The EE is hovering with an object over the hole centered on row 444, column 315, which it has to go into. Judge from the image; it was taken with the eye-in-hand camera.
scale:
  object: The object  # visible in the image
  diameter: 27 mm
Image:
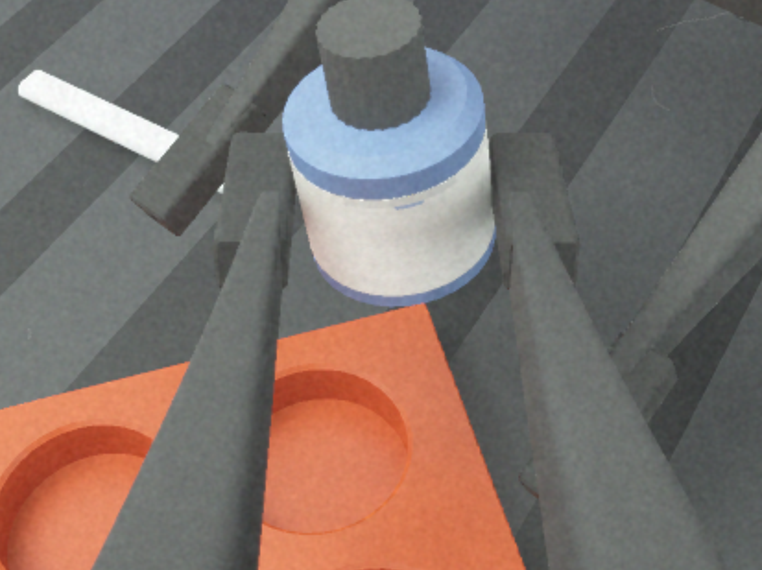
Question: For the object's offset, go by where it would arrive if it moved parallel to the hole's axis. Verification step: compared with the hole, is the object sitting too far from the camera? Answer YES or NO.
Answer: YES
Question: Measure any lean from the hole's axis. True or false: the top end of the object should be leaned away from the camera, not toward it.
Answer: False
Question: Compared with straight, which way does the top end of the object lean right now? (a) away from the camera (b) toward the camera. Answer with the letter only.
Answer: a
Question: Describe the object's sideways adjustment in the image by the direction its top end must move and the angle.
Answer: Right, 4°
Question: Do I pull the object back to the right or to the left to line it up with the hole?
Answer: left
